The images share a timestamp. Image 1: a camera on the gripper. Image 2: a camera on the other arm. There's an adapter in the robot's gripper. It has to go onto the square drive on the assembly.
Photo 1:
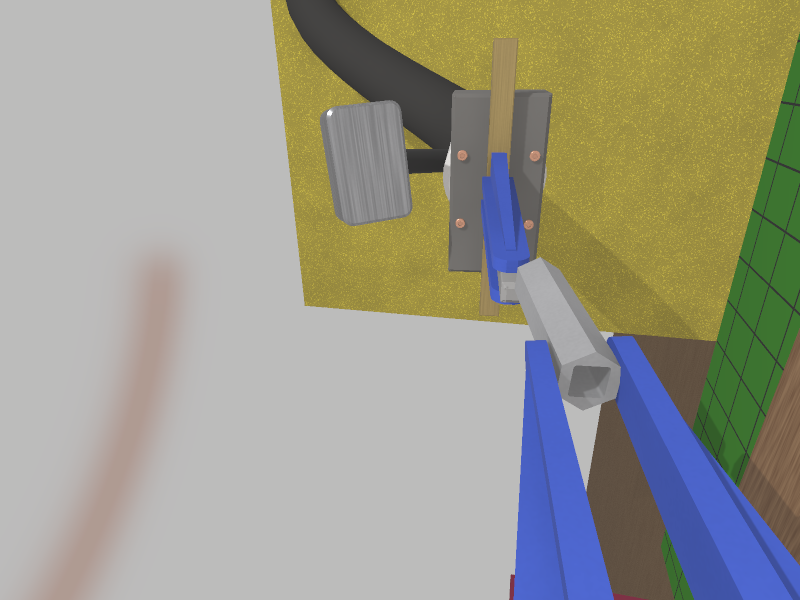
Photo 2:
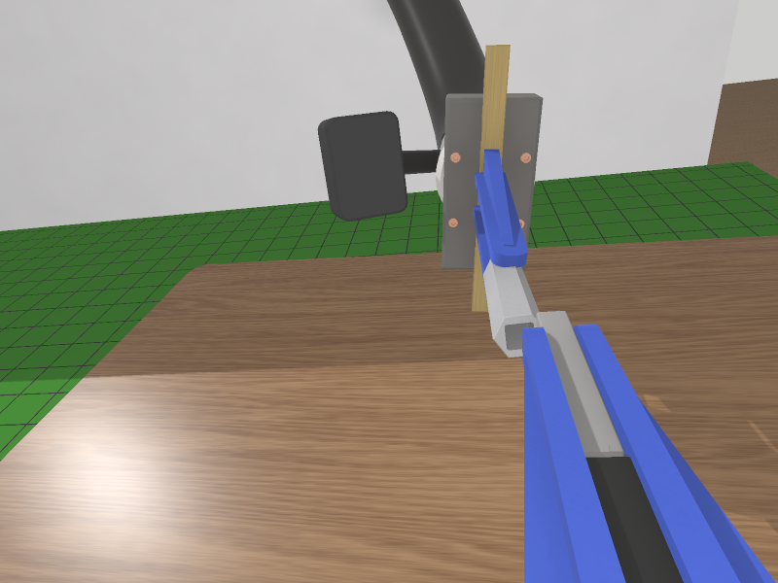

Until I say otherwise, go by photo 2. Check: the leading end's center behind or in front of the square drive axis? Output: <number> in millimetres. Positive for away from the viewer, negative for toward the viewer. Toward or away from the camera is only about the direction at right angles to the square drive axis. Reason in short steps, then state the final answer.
Photo 2: leading end at (520, 336), square drive at (550, 320)
Photo 1: leading end at (536, 279), square drive at (512, 294)
Let g be the gap along the axis, d the offset away from photo 2's camera, and s the offset to the right in photo 2
s ≈ -7.4 mm
In photo 2 it looks -1.5 mm out along the axis: 0.51 g - 0.86 d - 0.05 s = -1.5
In photo 1 it looks -3.1 mm out along the axis: 0.42 g + 0.38 d + 0.82 s = -3.1
Solving: g = 3.3 mm, d = 4.1 mm
Final answer: 4.1
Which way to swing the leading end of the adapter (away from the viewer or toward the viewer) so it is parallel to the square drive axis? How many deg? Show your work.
Leading end at (520, 336)
30 mm back along its center line: (508, 292)
If it were straight, that would be at (508, 283)
The difference has a component of 7.7 px away from the viewer
At about 3.09 px/mm, that's 7.7 / 3.09 = 2.5 mm
Its back end leans asin(2.5 / 30) = 5° that way, so its leading end points toward the viewer
Final answer: away, 5°
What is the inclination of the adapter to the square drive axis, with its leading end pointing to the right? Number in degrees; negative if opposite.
1
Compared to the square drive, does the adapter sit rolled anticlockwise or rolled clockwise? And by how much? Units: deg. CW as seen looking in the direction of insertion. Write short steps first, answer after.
Across its leading end, its midline runs from (494, 339) to (546, 333)
Matched to the square drive, that would run from (494, 337) to (546, 335)
So it's rolled about 3° clockwise
Final answer: clockwise, 3°
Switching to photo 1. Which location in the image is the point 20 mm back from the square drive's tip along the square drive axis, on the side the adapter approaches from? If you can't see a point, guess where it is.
(517, 328)
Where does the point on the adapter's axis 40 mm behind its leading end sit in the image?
(576, 357)
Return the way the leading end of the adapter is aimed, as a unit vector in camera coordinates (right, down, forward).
[0.03, -0.42, 0.91]
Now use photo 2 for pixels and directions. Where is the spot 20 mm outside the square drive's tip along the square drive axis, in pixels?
(537, 283)
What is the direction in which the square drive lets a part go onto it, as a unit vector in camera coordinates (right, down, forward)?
[-0.11, 0.43, -0.90]
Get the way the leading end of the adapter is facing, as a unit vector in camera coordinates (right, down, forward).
[-0.11, 0.35, -0.93]
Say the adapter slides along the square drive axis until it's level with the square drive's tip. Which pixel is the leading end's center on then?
(521, 343)
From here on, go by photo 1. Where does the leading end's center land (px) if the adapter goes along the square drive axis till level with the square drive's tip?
(535, 274)
